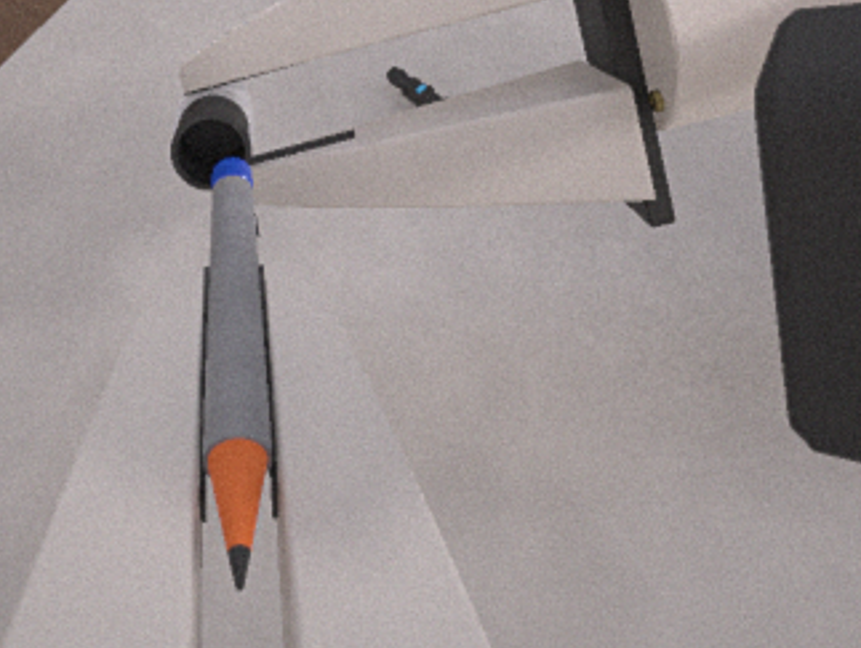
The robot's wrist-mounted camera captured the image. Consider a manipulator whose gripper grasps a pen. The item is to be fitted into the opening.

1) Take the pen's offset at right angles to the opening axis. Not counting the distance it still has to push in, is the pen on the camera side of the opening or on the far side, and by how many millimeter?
On the far side, 4 mm.

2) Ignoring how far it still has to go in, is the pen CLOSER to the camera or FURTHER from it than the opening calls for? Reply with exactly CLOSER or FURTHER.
FURTHER

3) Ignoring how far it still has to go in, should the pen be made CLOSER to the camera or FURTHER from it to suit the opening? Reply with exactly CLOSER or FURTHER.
CLOSER

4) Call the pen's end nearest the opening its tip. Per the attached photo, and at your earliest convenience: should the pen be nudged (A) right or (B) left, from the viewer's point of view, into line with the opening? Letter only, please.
B

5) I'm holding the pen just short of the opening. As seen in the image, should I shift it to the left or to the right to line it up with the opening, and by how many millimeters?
To the left, 5 mm

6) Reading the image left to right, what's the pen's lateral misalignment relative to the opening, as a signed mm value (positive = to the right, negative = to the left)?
+5 mm

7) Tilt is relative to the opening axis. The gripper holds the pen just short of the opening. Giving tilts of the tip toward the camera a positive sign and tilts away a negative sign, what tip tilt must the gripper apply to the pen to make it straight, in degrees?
-13°

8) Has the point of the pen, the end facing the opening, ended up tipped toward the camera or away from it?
Toward the camera
